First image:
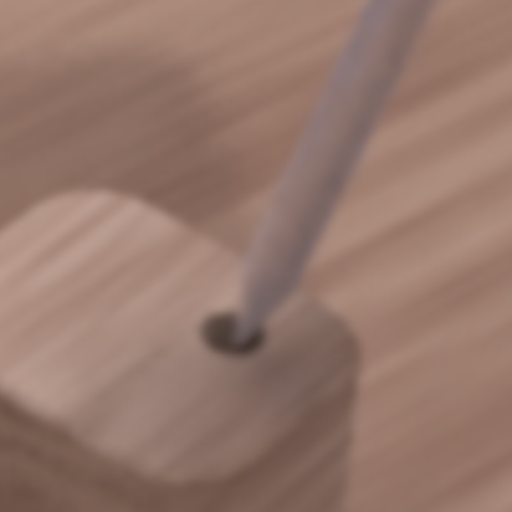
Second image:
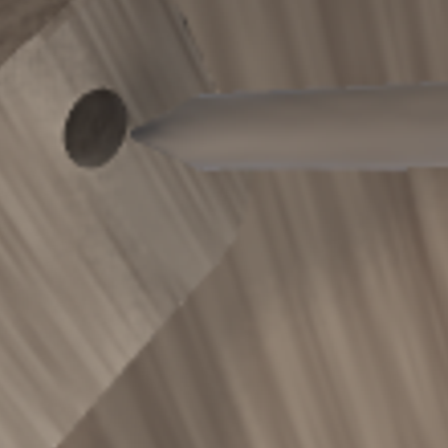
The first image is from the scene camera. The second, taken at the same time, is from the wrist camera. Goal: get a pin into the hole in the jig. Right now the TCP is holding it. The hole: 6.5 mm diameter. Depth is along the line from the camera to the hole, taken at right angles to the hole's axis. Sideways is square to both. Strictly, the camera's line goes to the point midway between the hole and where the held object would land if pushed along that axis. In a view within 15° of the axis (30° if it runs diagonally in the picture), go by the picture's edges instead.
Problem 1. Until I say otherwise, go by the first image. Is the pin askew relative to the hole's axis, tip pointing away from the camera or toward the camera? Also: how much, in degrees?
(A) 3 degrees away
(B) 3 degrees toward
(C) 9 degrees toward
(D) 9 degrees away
B
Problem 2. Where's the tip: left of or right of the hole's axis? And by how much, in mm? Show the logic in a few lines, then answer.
Tip at (237, 342), hole at (232, 333)
Gap along the axis ≈ 1.4 mm
Pushed straight in, it lands at (236, 353)
Its miss has a component of 6.0 px right
Scale that way ≈ 10.7 px/mm
Offset = 6.0 / 10.7 = 0.6 mm
So: 0.6 mm right
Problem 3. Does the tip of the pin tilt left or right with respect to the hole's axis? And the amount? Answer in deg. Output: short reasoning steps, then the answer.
Tip at (237, 342)
30 mm back along its center line: (357, 94)
If it were straight, that would be at (259, 85)
The difference has a component of 98.5 px right
At about 11.3 px/mm, that's 98.5 / 11.3 = 8.7 mm
Its back end leans asin(8.7 / 30) = 17° that way, so its tip points left
So: 17 degrees left
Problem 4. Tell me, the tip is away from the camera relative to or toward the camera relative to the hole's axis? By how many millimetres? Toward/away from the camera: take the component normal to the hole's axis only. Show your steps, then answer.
The first image: tip at (237, 342), hole at (232, 333)
The second image: tip at (134, 134), hole at (96, 128)
Let g be the gap along the axis, d the offset away from the first image's camera, and s the offset to the right in the first image
s ≈ 0.6 mm
In the first image it looks -0.8 mm out along the axis: 0.76 g + 0.65 d = -0.8
In the second image it looks 3.0 mm out along the axis: 0.65 g - 0.75 d - 0.1 s = 3.0
Solving: g = 1.4 mm, d = -2.9 mm
So: 2.9 mm toward
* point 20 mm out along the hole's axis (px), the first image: (246, 166)
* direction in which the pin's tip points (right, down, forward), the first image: [-0.38, 0.68, 0.63]
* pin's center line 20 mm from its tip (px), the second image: (310, 128)
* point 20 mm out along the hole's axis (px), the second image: (261, 208)
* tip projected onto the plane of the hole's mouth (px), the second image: (123, 129)
